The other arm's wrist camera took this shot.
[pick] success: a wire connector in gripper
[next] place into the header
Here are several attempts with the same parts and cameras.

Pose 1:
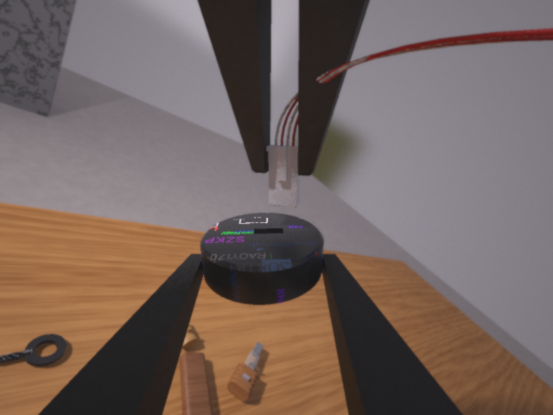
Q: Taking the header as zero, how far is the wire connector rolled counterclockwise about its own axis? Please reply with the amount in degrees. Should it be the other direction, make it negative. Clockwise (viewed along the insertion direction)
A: -19

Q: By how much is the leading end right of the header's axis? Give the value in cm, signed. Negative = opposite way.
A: 0.73

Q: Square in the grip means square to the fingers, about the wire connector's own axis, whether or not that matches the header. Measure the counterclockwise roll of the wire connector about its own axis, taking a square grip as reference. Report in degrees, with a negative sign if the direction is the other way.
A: 0

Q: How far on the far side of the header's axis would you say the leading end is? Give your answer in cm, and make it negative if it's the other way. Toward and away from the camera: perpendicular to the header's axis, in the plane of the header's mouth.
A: 0.52

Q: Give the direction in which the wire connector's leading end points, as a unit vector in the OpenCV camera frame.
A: [0.01, 0.94, 0.35]

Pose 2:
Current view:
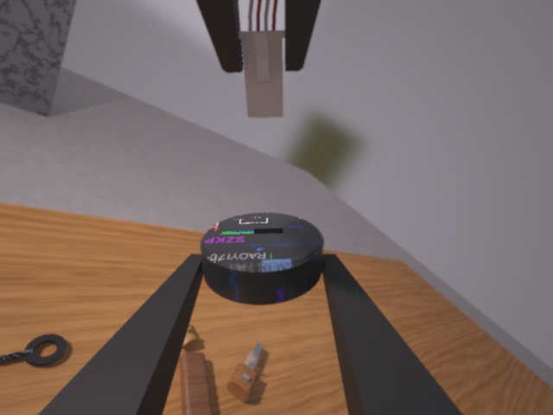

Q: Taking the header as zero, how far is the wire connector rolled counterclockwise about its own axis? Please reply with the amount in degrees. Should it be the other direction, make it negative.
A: -4

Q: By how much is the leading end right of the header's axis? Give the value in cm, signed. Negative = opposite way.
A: -0.01

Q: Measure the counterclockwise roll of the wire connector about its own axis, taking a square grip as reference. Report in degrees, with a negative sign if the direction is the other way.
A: 0

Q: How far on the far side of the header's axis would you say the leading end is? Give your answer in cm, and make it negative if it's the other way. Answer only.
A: -0.44

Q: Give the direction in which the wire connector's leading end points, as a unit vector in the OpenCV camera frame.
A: [0.03, 0.82, 0.57]

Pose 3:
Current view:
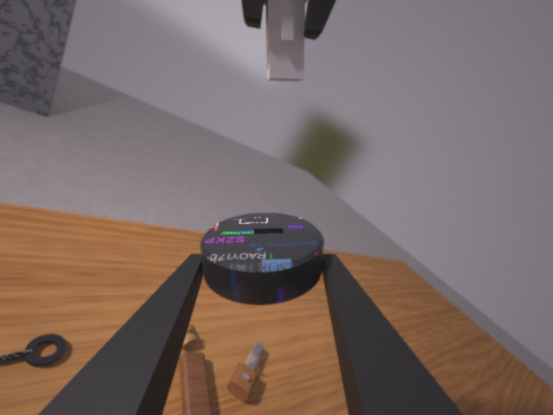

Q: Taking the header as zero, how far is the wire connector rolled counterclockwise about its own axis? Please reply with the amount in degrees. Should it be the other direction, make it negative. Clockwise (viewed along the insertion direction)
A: 9

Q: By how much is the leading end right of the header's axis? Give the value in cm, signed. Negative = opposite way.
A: 0.75

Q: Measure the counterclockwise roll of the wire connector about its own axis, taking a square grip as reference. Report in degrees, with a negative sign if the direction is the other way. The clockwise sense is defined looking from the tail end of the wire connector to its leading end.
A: 9

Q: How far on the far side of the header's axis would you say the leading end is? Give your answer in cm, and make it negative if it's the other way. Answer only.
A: 0.09

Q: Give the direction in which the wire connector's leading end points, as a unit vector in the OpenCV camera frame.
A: [0.02, 0.95, 0.32]

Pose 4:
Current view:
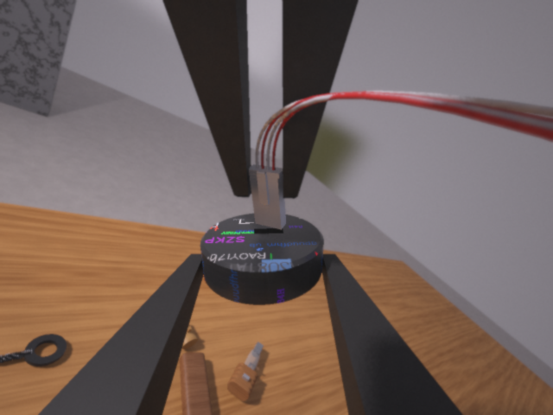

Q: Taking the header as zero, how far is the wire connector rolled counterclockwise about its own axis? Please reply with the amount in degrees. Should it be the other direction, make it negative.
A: -30

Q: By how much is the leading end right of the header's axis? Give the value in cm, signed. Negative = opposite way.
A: 0.11

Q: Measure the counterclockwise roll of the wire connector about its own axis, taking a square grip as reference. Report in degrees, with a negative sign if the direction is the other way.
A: -21

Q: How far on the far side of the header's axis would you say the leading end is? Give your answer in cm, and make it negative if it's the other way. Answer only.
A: -0.13

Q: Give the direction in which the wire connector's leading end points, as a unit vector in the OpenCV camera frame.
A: [0.07, 0.86, 0.51]
